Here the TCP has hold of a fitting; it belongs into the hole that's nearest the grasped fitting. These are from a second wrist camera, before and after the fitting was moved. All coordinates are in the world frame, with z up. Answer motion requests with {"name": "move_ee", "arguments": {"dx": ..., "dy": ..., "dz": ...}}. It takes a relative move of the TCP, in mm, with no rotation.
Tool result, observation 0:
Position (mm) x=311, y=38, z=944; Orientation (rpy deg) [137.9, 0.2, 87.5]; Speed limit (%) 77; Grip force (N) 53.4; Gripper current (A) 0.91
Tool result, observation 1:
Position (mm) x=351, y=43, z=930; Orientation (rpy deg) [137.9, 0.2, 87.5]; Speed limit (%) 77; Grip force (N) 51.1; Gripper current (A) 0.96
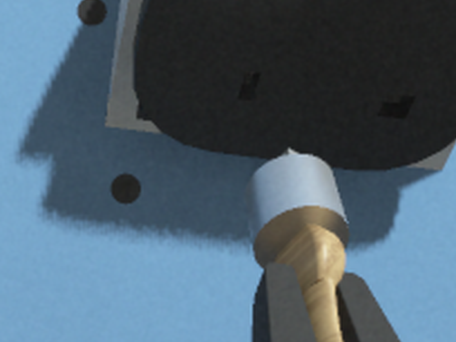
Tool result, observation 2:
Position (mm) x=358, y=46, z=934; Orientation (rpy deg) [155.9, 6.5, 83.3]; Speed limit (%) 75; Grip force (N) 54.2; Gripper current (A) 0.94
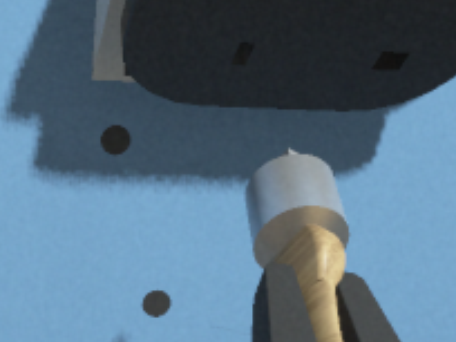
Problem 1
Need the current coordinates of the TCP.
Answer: x=358, y=46, z=934

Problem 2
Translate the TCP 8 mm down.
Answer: {"name": "move_ee", "arguments": {"dx": 0, "dy": 0, "dz": -8}}
